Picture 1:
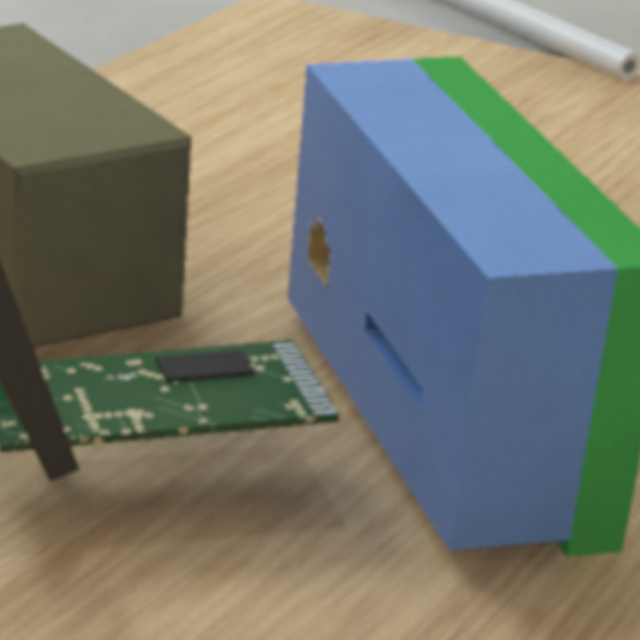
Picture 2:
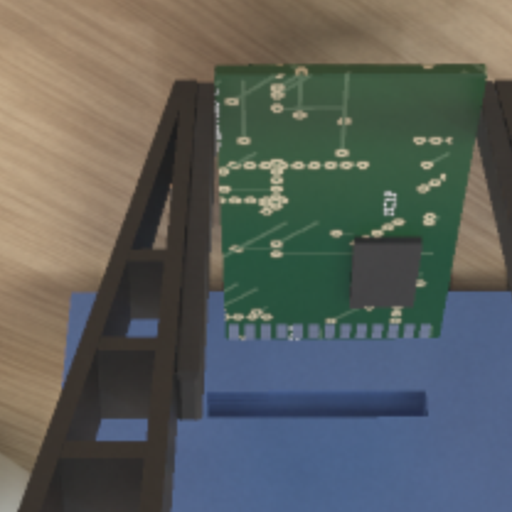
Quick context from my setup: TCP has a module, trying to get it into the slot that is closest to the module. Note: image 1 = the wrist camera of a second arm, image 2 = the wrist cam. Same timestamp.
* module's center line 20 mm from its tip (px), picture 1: (197, 389)
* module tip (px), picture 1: (315, 379)
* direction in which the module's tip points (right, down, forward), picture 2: [-0.01, 0.69, 0.73]
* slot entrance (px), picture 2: (316, 404)
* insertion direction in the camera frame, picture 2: [-0.01, 0.68, 0.73]
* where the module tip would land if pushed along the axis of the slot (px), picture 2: (329, 376)
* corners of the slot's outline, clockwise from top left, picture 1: (366, 310), (422, 389), (419, 409), (364, 329)
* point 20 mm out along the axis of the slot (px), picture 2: (321, 332)
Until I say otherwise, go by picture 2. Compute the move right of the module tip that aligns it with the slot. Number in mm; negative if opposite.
-1.4
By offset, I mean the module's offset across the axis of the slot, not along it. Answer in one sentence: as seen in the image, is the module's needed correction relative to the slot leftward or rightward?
Its needed correction is leftward.
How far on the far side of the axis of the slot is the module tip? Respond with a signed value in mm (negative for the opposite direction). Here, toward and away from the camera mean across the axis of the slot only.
+4.0
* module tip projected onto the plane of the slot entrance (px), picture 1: (386, 374)
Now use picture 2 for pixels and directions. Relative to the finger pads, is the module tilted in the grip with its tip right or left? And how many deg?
0 degrees
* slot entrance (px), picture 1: (392, 358)
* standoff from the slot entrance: 12.2 mm
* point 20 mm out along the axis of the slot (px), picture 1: (274, 367)
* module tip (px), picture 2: (332, 333)
